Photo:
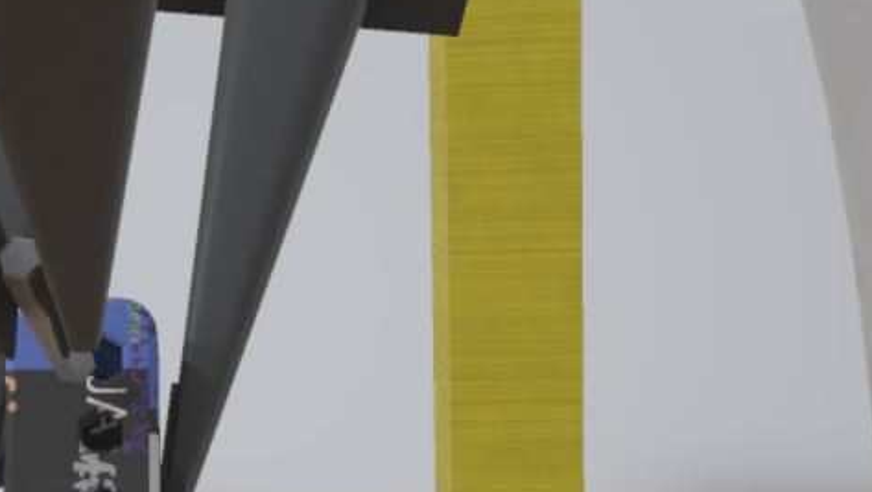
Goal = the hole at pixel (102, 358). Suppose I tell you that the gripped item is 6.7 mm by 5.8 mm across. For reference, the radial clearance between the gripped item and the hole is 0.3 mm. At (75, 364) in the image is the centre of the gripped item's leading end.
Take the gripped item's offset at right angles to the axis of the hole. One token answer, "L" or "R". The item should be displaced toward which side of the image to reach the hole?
R

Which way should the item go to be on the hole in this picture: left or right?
right

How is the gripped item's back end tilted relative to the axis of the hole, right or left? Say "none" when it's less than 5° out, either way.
Left

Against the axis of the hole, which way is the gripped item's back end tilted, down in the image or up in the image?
Up

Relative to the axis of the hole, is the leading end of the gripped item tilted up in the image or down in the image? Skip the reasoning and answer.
Down

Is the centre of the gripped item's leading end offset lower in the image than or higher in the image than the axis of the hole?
Lower

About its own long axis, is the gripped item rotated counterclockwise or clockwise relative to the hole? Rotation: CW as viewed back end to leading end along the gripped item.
Counterclockwise

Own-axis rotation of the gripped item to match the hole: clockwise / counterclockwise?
Clockwise
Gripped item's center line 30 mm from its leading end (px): (32, 282)
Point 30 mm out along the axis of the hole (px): (90, 323)
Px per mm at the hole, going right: 6.4

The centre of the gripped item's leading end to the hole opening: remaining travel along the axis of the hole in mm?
Unclear from nearly end-on: about 2 to 24 mm. A look from the side would settle it.
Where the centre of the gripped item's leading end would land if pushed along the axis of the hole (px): (77, 369)
